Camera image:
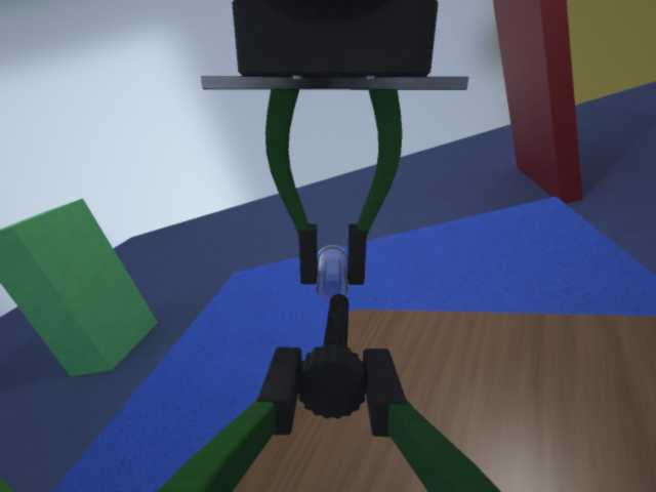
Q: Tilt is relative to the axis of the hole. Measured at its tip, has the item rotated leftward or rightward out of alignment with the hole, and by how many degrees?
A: Rightward, 3°
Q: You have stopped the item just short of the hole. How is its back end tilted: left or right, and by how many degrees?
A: Left, 3°
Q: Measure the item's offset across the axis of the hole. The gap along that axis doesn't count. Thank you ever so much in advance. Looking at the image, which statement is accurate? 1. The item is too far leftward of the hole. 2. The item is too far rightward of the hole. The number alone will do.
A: 2
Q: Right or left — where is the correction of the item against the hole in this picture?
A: Left
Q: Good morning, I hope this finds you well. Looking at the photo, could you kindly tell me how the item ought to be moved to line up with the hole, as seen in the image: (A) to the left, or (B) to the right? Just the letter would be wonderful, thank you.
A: A
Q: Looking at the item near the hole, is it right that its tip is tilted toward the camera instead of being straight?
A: No
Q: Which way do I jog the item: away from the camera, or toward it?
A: away
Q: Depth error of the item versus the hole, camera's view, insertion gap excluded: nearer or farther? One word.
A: nearer
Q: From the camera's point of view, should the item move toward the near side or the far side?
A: Toward the far side.
